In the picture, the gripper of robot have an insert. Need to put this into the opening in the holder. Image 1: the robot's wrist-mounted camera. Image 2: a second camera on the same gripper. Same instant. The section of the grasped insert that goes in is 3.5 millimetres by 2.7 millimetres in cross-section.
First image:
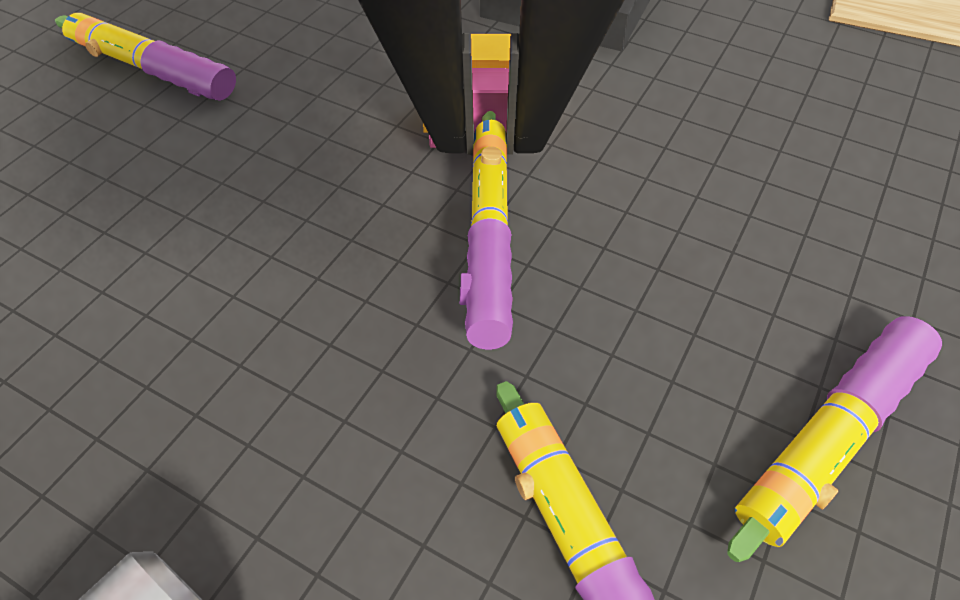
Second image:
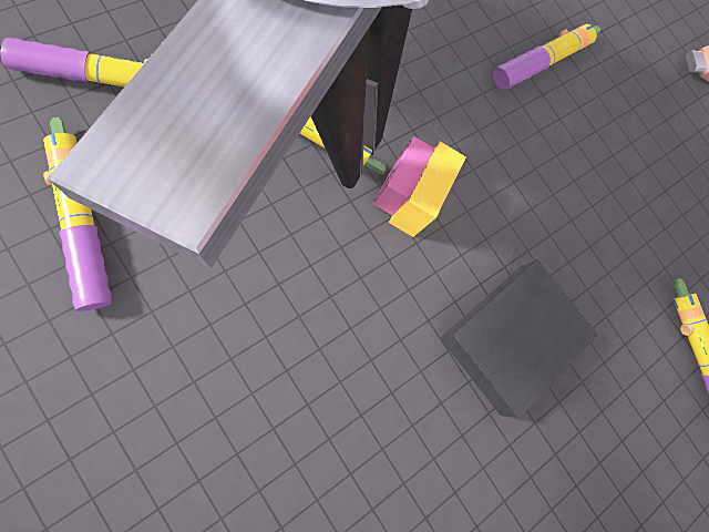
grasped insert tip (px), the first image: (490, 114)
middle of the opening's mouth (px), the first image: (489, 120)
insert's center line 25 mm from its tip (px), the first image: (489, 197)
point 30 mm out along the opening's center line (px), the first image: (489, 219)
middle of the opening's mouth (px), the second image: (387, 178)
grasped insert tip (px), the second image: (385, 171)
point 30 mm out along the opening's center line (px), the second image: (307, 130)
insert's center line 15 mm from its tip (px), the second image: (344, 146)
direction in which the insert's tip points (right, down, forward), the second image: [0.86, 0.50, 0.09]
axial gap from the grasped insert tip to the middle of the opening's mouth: 2.1 mm
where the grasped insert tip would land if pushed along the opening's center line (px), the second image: (390, 175)
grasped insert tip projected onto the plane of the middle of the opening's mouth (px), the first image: (490, 108)
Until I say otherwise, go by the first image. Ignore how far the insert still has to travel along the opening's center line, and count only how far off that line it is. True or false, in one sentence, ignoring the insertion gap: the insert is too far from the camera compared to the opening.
False, it is not too far from the camera.
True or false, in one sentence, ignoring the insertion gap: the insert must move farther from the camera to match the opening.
True, it must move farther from the camera.
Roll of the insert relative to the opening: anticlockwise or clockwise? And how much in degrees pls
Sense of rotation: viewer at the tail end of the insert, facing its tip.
4° clockwise
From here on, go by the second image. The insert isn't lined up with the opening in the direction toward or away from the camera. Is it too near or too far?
Too near
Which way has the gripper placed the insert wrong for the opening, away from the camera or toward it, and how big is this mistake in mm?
Toward the camera, 2.8 mm.
